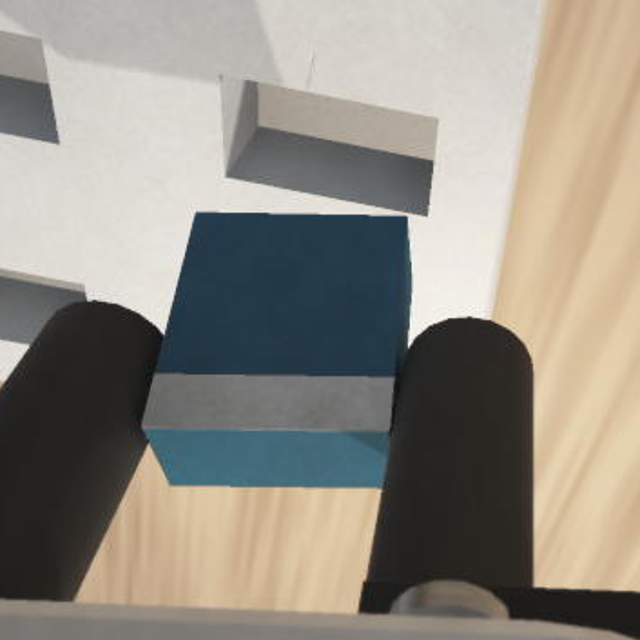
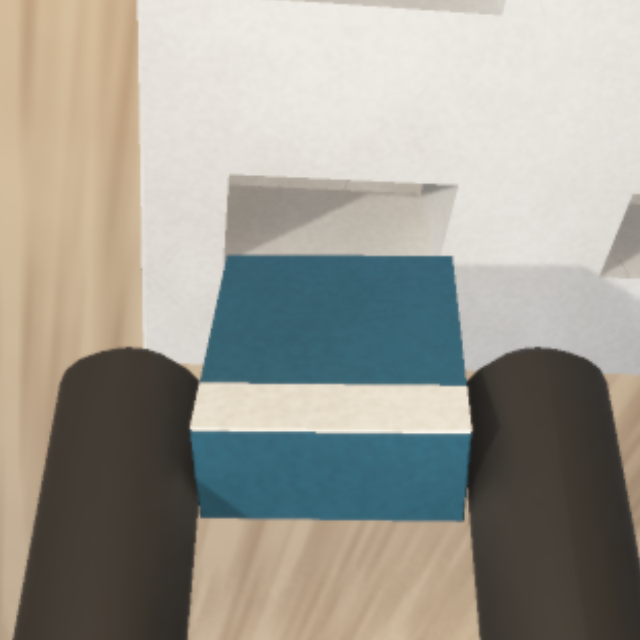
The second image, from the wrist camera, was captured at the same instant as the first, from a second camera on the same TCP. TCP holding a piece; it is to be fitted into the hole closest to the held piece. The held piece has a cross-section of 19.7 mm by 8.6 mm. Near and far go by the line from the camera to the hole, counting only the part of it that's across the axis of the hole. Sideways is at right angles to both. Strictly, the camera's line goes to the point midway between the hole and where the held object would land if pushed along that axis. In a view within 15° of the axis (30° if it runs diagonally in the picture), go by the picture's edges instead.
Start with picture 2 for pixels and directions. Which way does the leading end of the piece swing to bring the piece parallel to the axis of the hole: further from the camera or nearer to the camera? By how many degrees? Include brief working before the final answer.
If it were straight, the piece would be seen about 44° from end-on
It's seen about 31° from end-on
Its back end leans 44 - 31 = 13° nearer to the camera, so its leading end points further from the camera
Answer: nearer, 13 degrees

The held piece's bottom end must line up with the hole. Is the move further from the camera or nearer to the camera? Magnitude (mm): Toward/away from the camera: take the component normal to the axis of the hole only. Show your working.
Picture 2: leading end at (339, 296), hole at (338, 225)
Picture 1: leading end at (308, 247), hole at (328, 148)
Let g be the gap along the axis, d the offset away from picture 2's camera, and s the offset to the right in picture 2
s ≈ -0.7 mm
In picture 2 it looks 6.2 mm out along the axis: 0.65 g + 0.76 d = 6.2
In picture 1 it looks 8.9 mm out along the axis: 0.49 g - 0.71 d + 0.5 s = 8.9
Solving: g = 13.7 mm, d = -3.6 mm
Answer: further, 3.6 mm

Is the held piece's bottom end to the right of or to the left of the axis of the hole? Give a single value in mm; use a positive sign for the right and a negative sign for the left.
-0.7

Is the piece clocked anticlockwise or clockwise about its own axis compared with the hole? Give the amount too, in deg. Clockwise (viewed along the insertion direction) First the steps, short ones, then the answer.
Across its leading end, its midline runs from (230, 295) to (449, 297)
Matched to the hole, that would run from (230, 284) to (448, 309)
So it's rolled about 7° anticlockwise
Answer: anticlockwise, 7 degrees
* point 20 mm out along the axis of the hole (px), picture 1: (276, 248)
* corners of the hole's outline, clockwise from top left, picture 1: (219, 74), (438, 118), (427, 217), (224, 177)
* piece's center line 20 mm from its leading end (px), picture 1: (282, 412)
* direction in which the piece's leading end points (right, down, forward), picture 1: [0.00, -0.84, 0.55]
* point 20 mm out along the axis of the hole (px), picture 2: (357, 373)
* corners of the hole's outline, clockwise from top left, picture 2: (228, 174), (458, 185), (436, 271), (223, 263)
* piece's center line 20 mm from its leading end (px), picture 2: (332, 434)
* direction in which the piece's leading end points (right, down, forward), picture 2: [0.03, -0.62, 0.78]
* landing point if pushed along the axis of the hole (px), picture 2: (327, 198)
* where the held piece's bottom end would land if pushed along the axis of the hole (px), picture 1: (340, 180)
